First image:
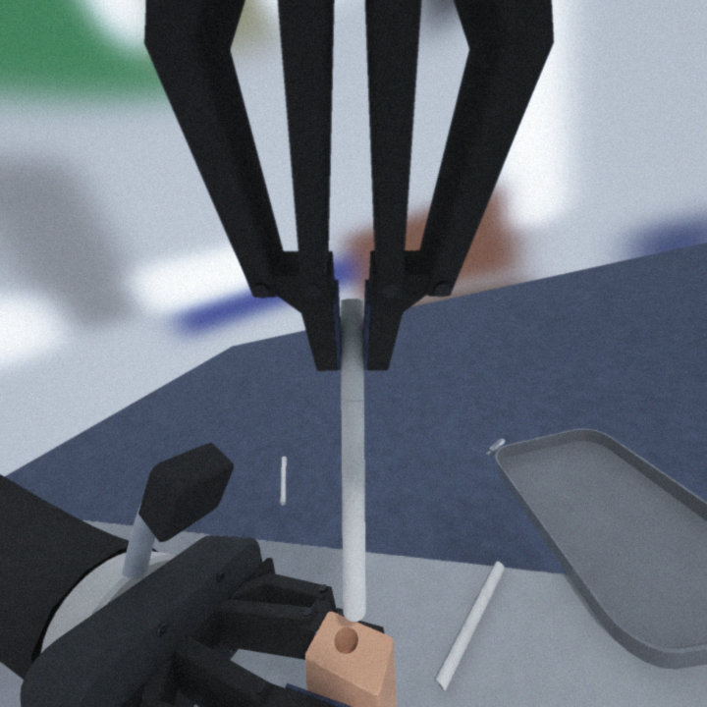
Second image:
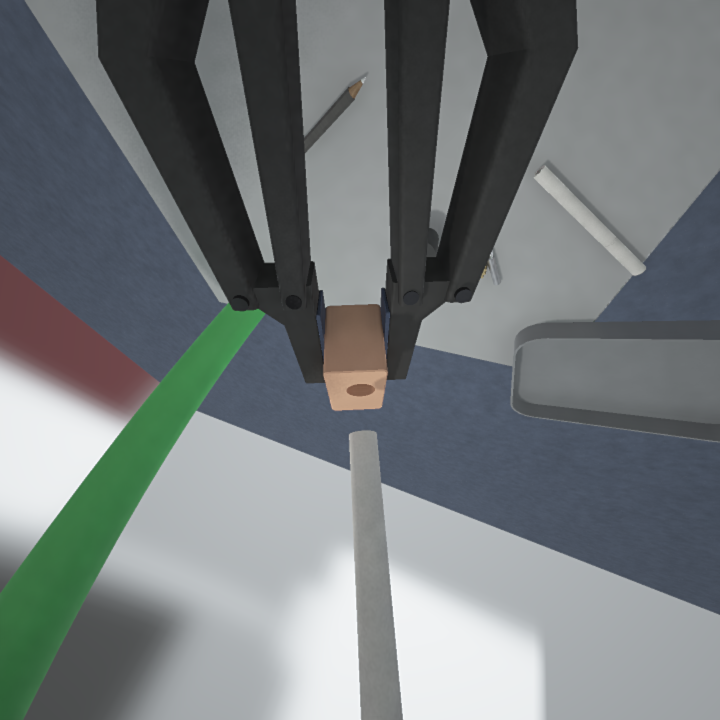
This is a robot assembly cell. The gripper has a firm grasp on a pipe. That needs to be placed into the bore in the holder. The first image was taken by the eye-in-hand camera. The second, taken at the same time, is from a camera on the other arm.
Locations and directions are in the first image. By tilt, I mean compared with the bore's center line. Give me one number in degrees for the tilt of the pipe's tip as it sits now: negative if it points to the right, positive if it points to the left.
+2°
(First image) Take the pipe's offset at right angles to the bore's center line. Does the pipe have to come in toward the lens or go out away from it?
out
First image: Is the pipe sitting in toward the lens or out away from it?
in
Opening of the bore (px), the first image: (346, 639)
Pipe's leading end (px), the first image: (354, 609)
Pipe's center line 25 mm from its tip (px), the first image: (353, 549)
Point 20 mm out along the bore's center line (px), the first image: (343, 592)
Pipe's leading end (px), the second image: (362, 434)
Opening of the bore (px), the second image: (360, 390)
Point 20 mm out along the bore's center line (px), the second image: (363, 448)
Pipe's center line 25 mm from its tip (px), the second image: (368, 520)
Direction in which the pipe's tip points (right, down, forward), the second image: [-0.06, -0.87, 0.50]
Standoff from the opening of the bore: 14.3 mm
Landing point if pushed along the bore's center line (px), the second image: (360, 395)
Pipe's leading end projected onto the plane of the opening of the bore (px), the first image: (356, 644)
